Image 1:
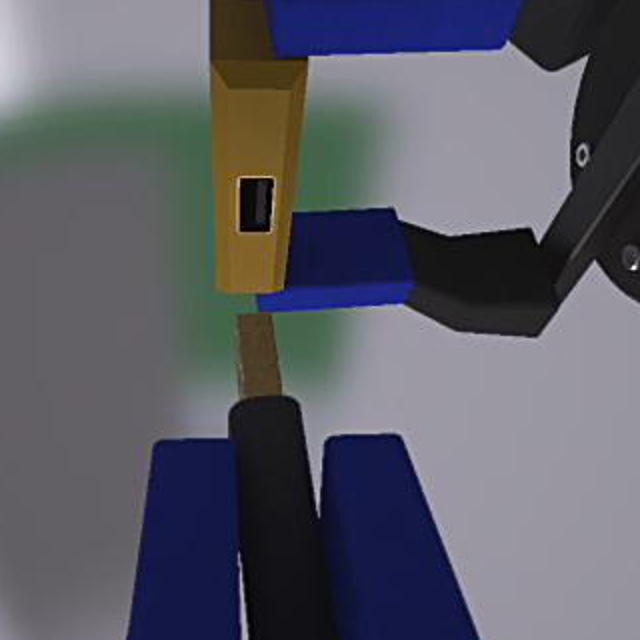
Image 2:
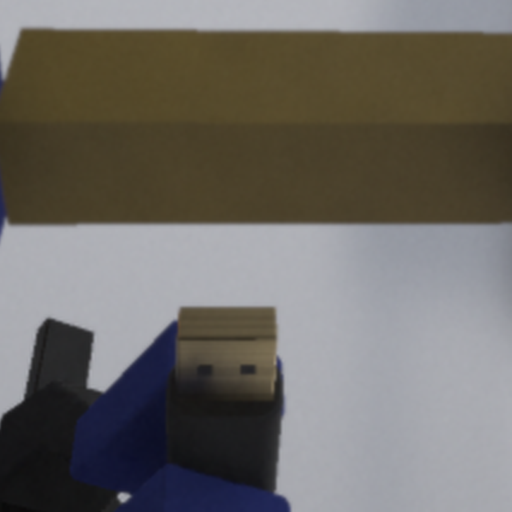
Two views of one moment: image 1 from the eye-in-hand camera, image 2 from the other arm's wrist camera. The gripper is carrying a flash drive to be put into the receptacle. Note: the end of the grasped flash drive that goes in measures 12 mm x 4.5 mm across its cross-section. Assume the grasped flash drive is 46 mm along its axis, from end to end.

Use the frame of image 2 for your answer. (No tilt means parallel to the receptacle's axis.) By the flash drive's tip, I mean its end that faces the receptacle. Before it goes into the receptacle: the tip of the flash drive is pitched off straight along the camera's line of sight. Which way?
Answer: Away from the lens
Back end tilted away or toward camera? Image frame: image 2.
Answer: toward
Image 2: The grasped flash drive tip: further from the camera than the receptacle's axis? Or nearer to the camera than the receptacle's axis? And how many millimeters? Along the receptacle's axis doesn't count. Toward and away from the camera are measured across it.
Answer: Further, 1.3 mm
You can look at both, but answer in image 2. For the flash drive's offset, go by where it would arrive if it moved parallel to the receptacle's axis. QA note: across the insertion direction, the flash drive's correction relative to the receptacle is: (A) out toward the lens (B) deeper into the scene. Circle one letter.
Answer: A
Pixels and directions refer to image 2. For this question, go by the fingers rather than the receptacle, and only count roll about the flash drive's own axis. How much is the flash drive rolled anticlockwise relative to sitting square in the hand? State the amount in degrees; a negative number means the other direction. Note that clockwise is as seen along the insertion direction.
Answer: 0
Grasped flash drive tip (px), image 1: (251, 336)
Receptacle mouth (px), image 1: (255, 206)
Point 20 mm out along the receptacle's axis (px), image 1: (260, 316)
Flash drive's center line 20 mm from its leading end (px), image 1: (270, 483)
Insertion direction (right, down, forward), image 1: [-0.05, -0.86, 0.51]
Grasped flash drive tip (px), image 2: (227, 321)
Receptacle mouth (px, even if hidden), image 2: (261, 190)
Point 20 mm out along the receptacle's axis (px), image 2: (254, 307)
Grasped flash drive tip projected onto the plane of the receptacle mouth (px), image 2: (232, 178)
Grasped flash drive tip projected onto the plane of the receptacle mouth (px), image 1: (246, 192)
